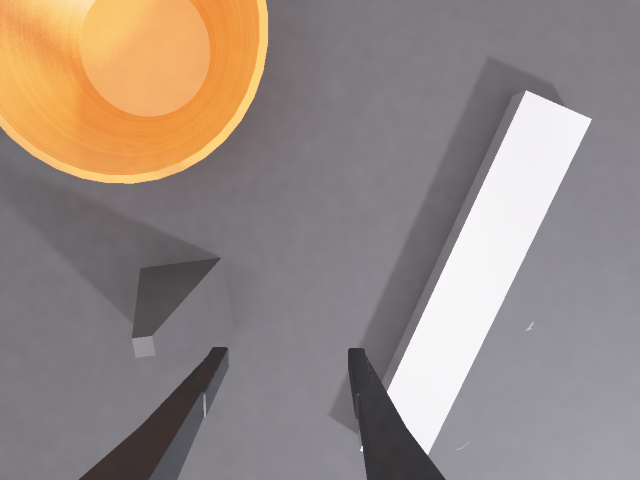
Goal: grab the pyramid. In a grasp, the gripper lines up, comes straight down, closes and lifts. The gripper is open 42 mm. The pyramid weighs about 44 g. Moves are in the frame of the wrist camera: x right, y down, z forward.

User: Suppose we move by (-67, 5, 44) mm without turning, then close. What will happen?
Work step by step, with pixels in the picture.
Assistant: Open fingertips: (102, 342) and (195, 342)
Their height above the table: 40 mm
Way in: clear.
The fingers overlap it by 21 mm from their tips.
Width at the pads: 20 mm
Once gripped, the pads press on it about 15° from head-on.
Weight: about 44 g
Center of mass: (177, 313), 7 mm horizontally from the middle of where it's gripped
The pads can hold that.
Answer: It's held firmly, and lifts cleanly.
